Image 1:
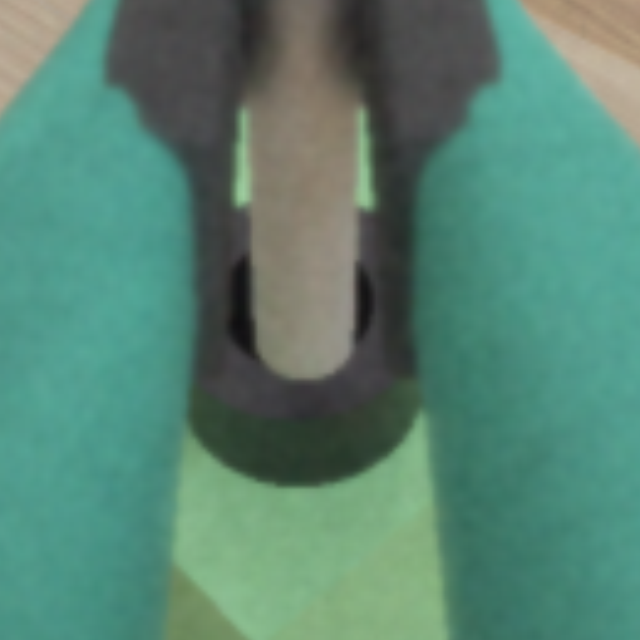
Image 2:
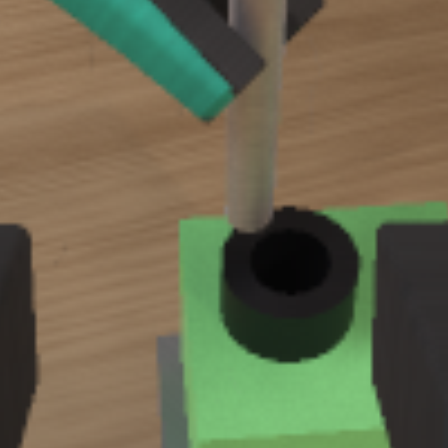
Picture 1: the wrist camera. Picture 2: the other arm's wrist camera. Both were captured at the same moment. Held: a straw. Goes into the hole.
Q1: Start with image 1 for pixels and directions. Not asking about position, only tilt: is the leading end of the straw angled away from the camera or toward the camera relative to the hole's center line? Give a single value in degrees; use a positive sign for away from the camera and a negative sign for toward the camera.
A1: -1
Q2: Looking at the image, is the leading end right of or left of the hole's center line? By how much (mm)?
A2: Right, 0.5 mm
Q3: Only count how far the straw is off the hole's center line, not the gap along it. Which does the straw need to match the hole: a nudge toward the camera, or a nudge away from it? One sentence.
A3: It needs a nudge away from the camera.
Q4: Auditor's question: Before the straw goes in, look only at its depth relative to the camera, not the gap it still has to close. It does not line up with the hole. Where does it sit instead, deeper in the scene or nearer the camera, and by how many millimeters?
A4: Nearer the camera, 8.4 mm
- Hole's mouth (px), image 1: (296, 301)
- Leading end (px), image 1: (304, 338)
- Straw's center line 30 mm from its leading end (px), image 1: (302, 106)
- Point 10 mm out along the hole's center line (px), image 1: (292, 239)
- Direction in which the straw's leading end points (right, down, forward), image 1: [0.02, 0.65, 0.76]
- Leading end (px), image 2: (248, 212)
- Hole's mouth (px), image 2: (290, 261)
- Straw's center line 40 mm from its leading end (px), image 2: (256, 47)
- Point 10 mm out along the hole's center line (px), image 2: (293, 225)
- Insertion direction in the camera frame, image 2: [0.02, 0.54, 0.84]
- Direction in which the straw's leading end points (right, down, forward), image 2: [0.01, 0.51, 0.86]
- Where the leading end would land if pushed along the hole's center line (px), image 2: (247, 241)
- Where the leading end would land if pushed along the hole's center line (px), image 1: (307, 383)
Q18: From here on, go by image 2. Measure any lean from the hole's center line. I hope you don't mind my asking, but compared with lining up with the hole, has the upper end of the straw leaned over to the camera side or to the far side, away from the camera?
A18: Camera side
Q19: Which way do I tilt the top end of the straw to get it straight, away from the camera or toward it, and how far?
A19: Away from the camera, 2 degrees
